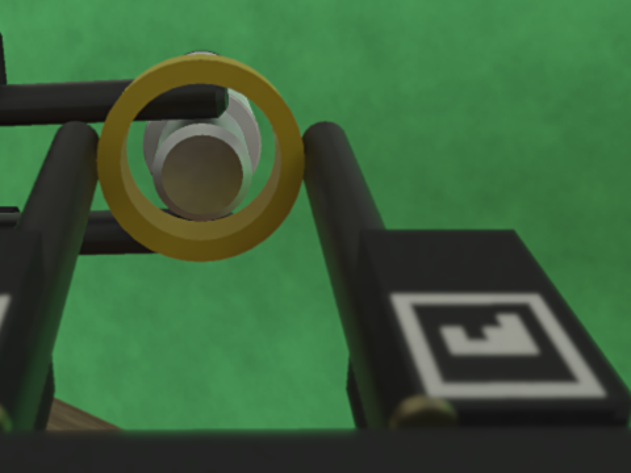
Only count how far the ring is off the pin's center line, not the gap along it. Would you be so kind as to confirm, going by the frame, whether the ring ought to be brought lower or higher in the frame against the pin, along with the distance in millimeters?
Lower, 6.2 mm
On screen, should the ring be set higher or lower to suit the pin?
lower
